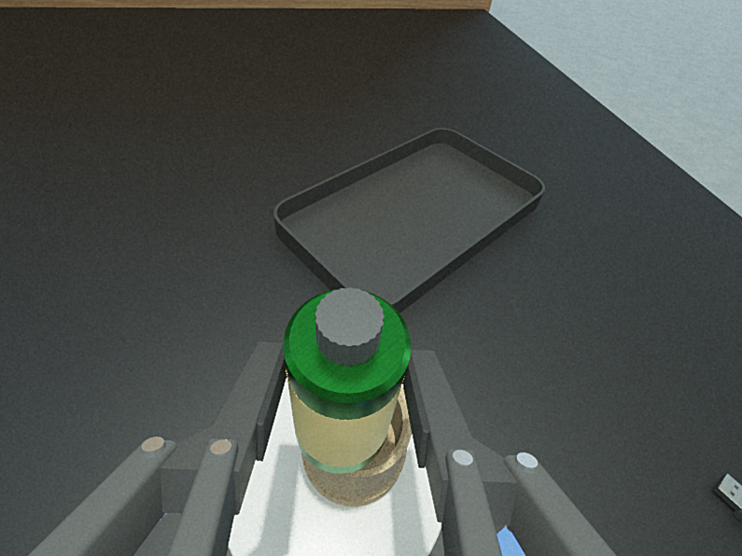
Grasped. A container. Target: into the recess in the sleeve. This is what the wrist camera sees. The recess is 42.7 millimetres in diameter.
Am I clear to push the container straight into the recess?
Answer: Not yet. Move the container 7.3 mm right and 6.6 mm farther from the camera. Then guide it straight in.
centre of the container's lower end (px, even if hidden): (341, 423)
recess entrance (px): (358, 415)
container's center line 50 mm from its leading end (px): (345, 371)
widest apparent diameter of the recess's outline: 93 px
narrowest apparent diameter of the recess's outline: 91 px
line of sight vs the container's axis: 20.1°
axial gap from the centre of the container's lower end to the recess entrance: 5.4 mm
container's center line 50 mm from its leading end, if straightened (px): (345, 371)
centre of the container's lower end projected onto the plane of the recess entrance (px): (340, 427)
